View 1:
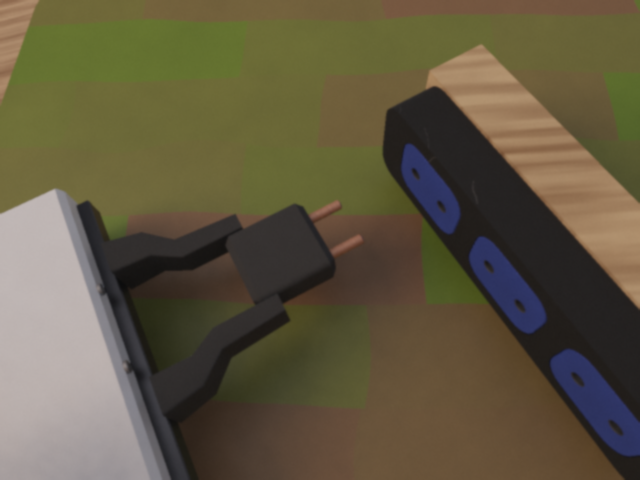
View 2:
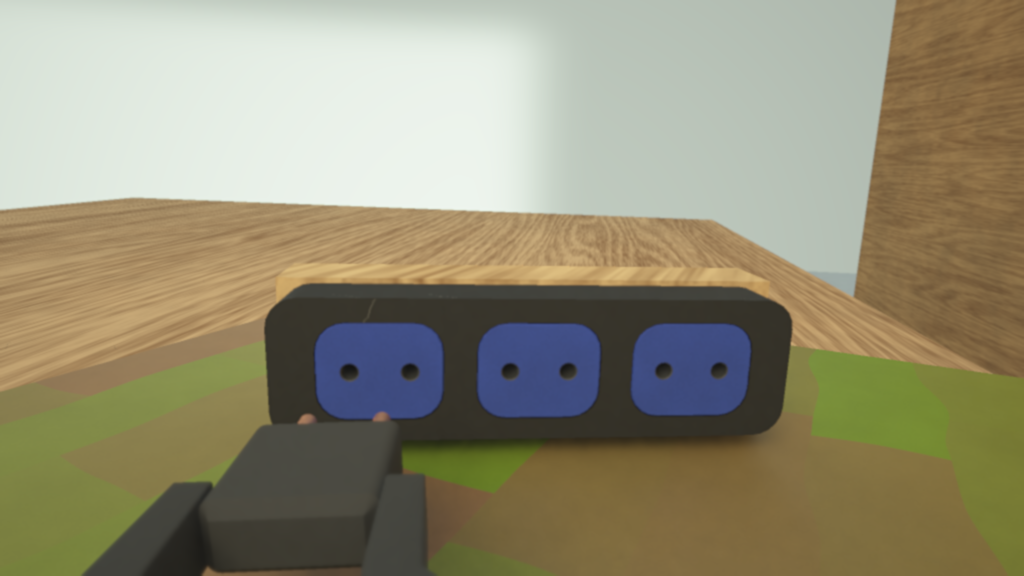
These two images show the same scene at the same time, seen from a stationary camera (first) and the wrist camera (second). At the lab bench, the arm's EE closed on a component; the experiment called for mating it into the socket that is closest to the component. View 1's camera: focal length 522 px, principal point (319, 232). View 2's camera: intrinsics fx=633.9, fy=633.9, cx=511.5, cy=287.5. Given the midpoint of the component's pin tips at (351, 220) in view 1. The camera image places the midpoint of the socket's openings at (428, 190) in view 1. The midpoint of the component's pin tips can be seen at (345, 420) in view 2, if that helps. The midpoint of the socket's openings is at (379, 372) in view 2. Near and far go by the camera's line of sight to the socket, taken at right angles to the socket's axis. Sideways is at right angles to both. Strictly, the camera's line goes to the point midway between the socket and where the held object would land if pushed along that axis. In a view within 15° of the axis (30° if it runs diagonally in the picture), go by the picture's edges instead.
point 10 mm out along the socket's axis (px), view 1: (408, 200)
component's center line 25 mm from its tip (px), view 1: (298, 247)
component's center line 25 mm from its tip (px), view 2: (323, 469)
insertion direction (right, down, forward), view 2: [-0.09, -0.21, 0.97]
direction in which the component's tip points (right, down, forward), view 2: [-0.05, -0.24, 0.97]
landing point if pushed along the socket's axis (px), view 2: (364, 372)
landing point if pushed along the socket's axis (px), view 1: (421, 182)
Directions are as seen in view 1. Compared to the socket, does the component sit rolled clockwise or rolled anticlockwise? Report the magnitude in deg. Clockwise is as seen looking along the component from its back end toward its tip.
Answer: 2° anticlockwise
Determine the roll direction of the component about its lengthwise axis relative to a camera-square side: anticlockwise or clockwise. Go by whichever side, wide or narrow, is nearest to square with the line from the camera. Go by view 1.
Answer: anticlockwise
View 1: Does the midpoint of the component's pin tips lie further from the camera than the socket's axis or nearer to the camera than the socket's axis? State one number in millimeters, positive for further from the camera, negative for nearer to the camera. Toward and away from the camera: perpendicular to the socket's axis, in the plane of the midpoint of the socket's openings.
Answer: 2
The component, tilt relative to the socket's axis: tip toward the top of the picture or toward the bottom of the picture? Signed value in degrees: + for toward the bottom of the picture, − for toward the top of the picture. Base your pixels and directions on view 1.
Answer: 1
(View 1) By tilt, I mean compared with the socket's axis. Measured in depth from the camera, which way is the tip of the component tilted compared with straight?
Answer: Toward the camera
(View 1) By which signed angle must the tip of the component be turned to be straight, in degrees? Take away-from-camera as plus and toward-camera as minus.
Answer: +2°
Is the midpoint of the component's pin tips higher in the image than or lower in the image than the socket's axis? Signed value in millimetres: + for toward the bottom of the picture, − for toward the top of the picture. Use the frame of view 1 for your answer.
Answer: -4
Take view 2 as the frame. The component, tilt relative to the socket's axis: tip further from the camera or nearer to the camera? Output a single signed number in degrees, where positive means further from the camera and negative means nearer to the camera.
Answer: -2
